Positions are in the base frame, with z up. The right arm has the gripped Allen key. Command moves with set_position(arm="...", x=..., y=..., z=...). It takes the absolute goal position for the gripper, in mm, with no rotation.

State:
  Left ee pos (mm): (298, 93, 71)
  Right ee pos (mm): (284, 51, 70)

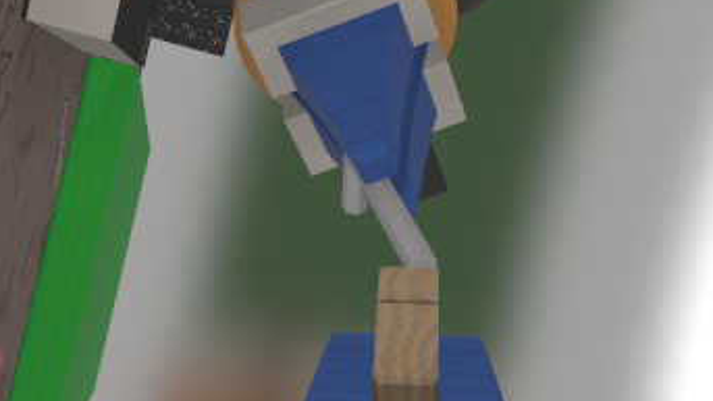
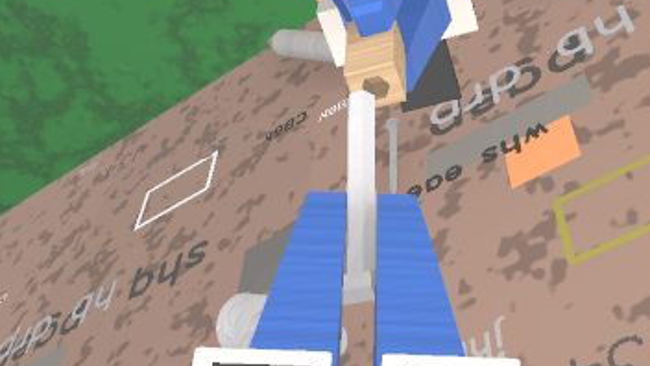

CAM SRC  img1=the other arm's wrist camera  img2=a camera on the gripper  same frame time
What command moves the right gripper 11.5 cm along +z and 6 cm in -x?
set_position(arm="right", x=224, y=51, z=185)
